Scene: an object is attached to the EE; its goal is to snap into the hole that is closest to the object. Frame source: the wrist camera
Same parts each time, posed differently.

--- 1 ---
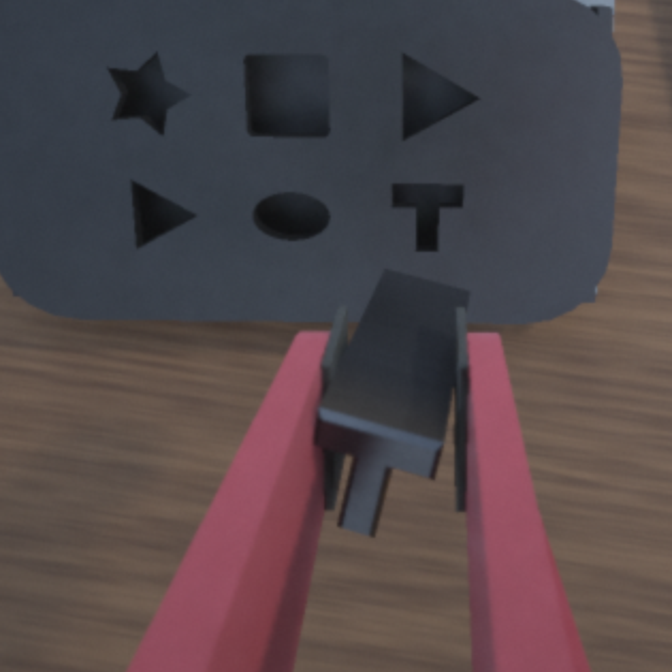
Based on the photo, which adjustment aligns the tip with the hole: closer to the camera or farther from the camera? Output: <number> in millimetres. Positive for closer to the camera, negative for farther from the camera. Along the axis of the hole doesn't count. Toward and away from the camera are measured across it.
7.1
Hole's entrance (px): (427, 218)

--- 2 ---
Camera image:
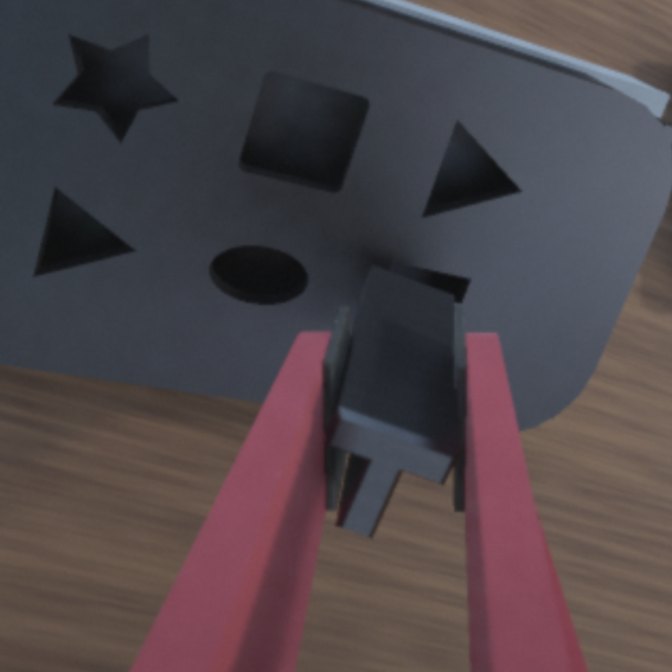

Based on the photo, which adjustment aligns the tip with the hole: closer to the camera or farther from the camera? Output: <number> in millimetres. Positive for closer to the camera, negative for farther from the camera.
-2.4
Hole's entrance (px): (419, 307)

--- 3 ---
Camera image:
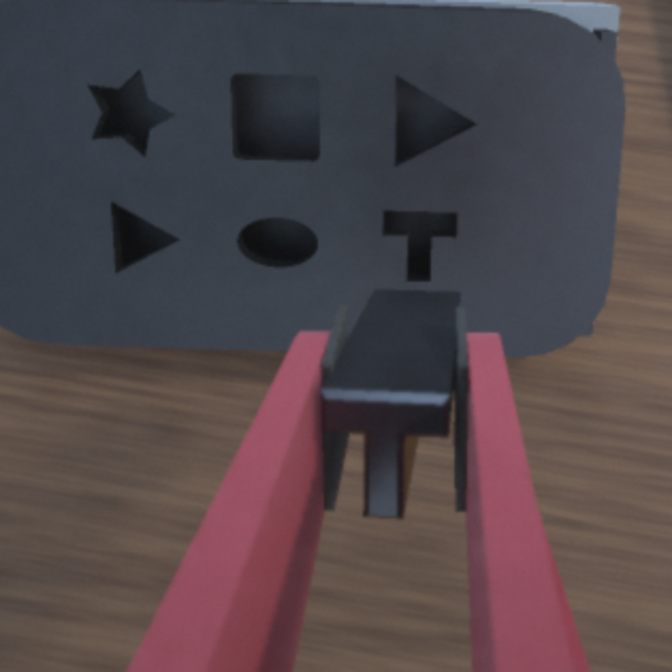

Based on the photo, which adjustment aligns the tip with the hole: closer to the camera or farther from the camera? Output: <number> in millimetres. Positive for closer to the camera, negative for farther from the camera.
6.0
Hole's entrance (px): (419, 246)

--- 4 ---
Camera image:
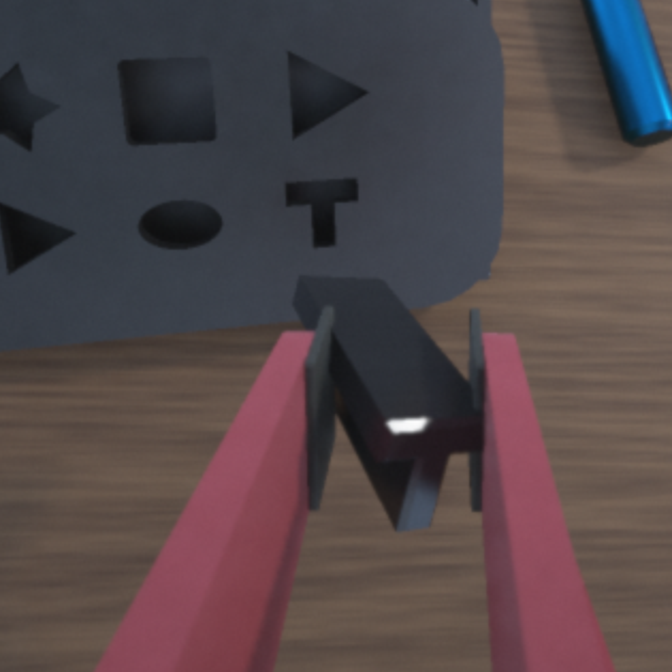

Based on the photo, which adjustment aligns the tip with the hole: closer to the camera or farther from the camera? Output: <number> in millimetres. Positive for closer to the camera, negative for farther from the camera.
6.0
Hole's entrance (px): (323, 214)

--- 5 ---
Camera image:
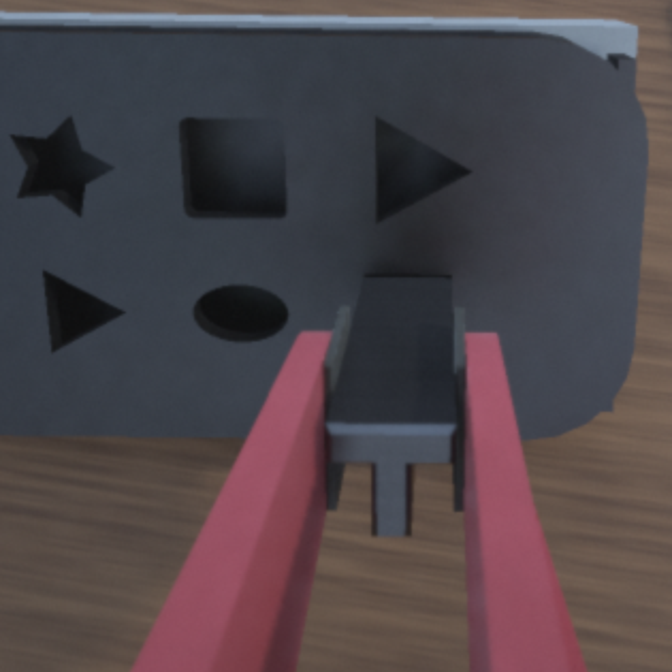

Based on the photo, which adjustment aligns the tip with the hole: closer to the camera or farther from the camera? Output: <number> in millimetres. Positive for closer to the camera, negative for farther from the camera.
0.0
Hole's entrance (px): (407, 315)

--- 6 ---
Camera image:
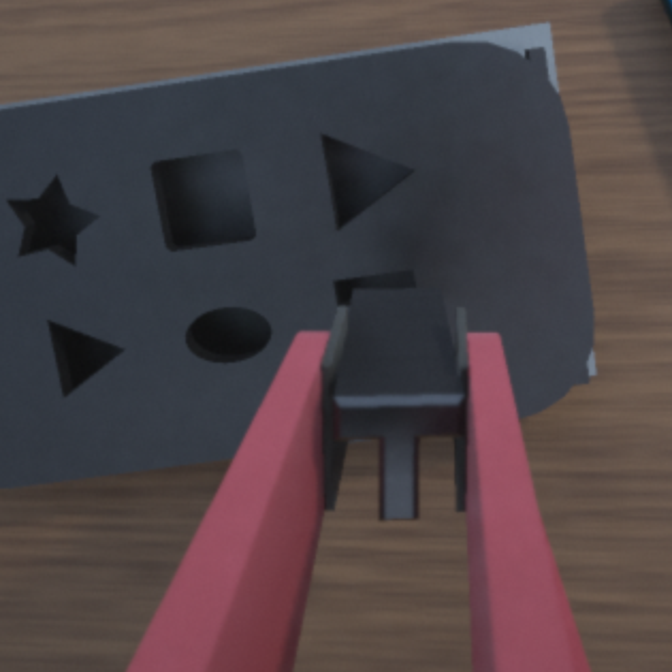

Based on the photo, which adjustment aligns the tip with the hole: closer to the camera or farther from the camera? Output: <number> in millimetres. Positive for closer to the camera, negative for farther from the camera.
-1.9
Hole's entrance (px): (379, 314)

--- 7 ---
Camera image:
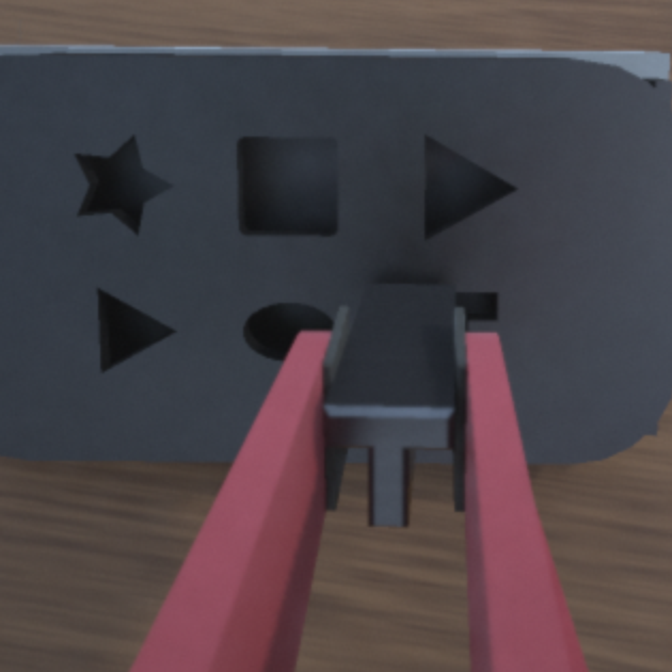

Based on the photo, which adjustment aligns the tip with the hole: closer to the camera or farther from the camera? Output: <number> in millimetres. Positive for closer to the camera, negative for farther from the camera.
-2.1
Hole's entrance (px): (454, 333)

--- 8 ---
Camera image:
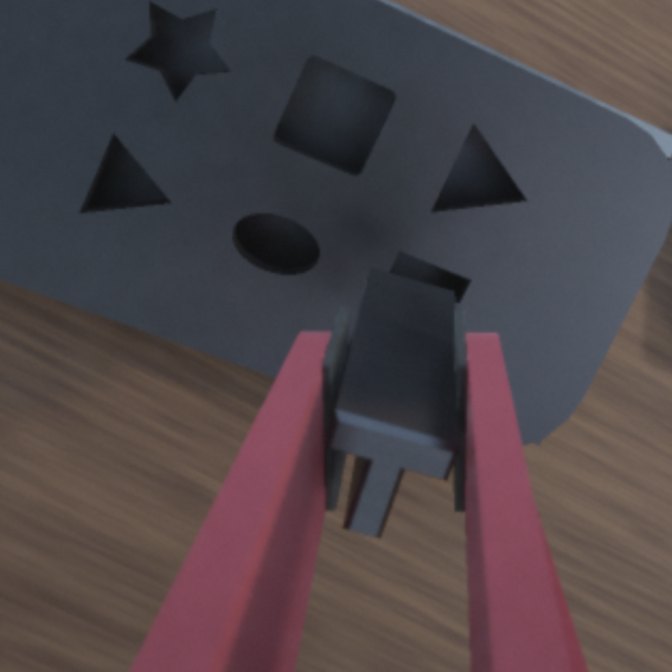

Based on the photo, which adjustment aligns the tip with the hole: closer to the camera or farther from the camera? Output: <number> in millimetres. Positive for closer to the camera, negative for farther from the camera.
-3.1
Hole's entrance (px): (418, 300)
